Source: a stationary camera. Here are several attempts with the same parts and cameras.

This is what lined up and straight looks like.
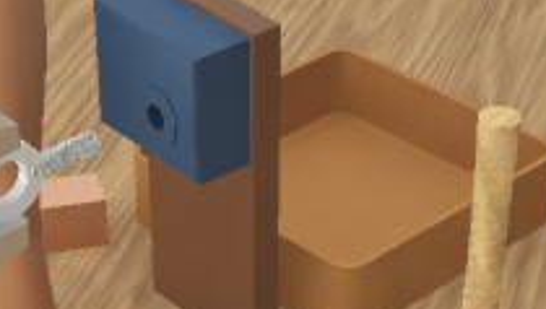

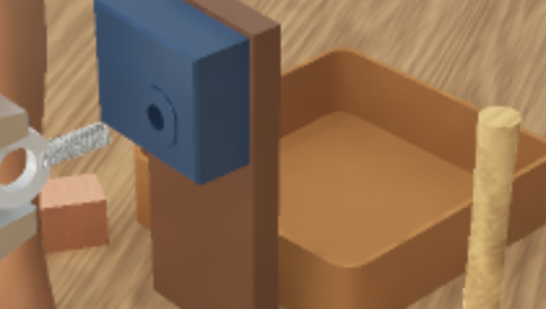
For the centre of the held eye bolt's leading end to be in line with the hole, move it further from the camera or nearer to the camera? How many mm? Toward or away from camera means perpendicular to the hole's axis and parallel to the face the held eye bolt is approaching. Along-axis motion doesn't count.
nearer, 2.1 mm
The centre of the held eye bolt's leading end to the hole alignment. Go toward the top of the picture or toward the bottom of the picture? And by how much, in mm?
down, 1.5 mm
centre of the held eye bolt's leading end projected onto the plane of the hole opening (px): (150, 114)
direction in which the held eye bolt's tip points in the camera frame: [0.78, -0.41, 0.47]
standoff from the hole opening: 18.9 mm

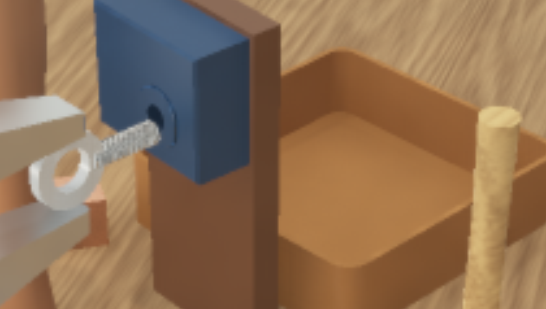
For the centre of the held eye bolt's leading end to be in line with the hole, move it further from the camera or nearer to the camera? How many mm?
further, 2.7 mm
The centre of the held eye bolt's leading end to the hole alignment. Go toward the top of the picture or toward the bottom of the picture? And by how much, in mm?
up, 3.8 mm
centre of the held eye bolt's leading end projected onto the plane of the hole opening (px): (164, 127)
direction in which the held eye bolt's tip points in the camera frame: [0.74, -0.45, 0.50]
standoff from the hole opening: 4.7 mm

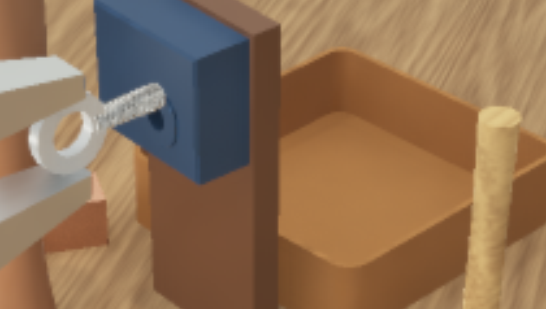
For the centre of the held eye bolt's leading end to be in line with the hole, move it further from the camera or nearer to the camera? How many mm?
further, 17.5 mm
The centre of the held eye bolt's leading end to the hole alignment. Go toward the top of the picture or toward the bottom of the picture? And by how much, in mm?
down, 6.2 mm
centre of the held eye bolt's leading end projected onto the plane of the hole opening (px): (175, 88)
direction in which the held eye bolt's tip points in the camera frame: [0.77, -0.44, 0.47]
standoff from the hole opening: 6.6 mm

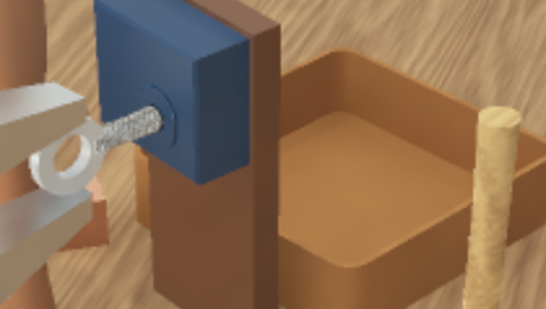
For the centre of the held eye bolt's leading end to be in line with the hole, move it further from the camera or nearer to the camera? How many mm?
nearer, 0.1 mm
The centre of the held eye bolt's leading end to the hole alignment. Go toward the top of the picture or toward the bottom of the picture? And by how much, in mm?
down, 0.1 mm
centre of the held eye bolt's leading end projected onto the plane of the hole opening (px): (155, 117)
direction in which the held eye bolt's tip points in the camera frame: [0.77, -0.44, 0.47]
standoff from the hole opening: 0.2 mm

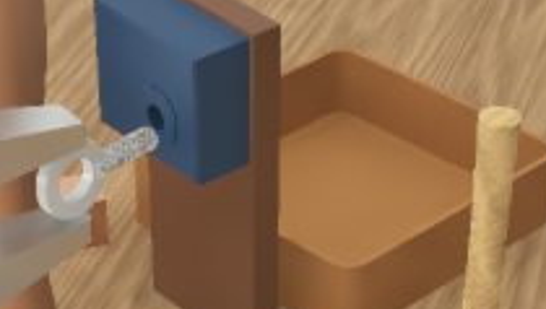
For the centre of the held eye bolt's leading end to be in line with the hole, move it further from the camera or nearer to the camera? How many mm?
nearer, 6.3 mm
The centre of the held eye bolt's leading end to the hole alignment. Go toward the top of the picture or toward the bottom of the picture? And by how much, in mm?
up, 5.1 mm
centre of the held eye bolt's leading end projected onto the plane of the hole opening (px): (152, 136)
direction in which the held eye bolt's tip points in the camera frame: [0.69, -0.49, 0.53]
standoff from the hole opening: 0.7 mm

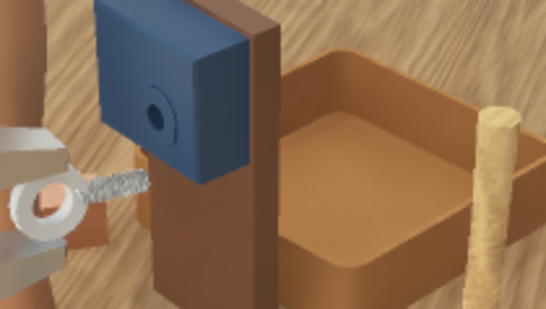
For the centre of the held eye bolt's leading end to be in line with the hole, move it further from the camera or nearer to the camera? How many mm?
nearer, 12.6 mm
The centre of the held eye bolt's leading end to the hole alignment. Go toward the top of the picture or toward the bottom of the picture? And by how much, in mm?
up, 16.9 mm
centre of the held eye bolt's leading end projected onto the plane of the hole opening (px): (157, 174)
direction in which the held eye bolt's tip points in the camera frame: [0.85, -0.29, 0.44]
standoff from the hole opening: 5.4 mm

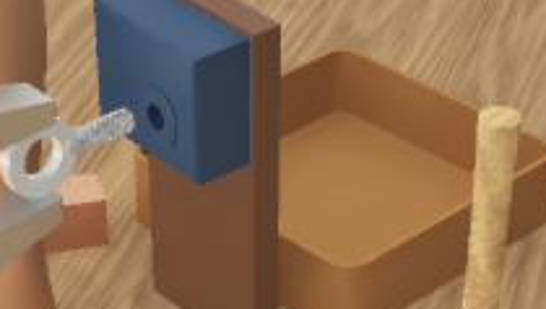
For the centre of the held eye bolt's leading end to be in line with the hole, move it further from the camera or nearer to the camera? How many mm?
further, 1.8 mm
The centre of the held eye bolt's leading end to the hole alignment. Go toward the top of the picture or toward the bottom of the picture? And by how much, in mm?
down, 2.7 mm
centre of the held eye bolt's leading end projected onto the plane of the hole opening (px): (155, 108)
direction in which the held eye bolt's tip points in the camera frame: [0.77, -0.44, 0.47]
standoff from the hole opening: 10.9 mm
